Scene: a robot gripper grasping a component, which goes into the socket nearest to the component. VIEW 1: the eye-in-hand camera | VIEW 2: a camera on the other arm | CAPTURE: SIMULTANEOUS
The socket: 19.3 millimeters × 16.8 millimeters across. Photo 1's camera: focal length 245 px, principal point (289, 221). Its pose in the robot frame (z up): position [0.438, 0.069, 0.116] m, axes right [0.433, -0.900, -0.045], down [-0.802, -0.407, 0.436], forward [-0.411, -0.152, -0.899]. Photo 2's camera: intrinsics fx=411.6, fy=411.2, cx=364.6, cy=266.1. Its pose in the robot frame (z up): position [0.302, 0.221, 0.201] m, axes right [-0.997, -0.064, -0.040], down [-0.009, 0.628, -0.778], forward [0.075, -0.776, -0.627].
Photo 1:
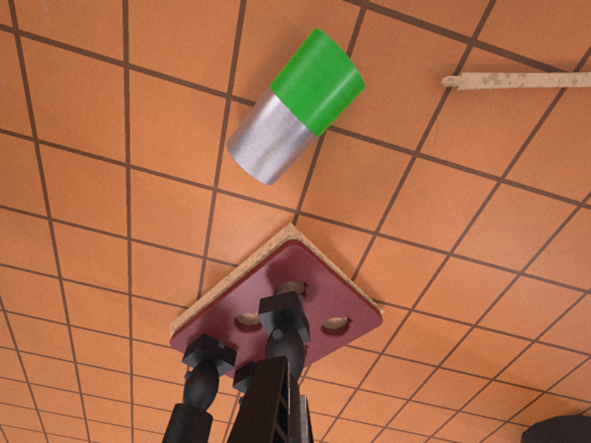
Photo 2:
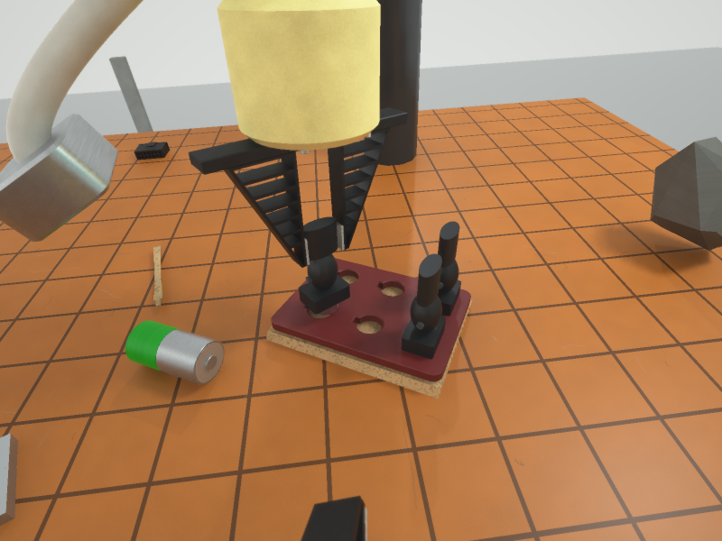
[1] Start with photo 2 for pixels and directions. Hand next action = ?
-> Turn the component 26.6° counterclockwise, as seen from its back end. Shift the component 3.5 mm left and 1.9 mm away from the camera. Then guide it straight in.
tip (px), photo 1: (285, 301)
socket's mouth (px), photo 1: (290, 294)
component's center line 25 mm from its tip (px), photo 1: (285, 343)
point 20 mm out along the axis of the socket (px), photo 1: (290, 325)
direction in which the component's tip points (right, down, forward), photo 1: [-0.01, -0.48, 0.88]
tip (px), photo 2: (325, 307)
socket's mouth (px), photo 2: (320, 308)
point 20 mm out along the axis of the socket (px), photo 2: (318, 284)
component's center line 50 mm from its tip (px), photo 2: (320, 241)
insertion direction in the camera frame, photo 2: [0.01, 0.82, 0.57]
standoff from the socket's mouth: 2.3 mm
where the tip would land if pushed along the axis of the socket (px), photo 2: (326, 310)
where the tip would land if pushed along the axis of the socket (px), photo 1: (285, 298)
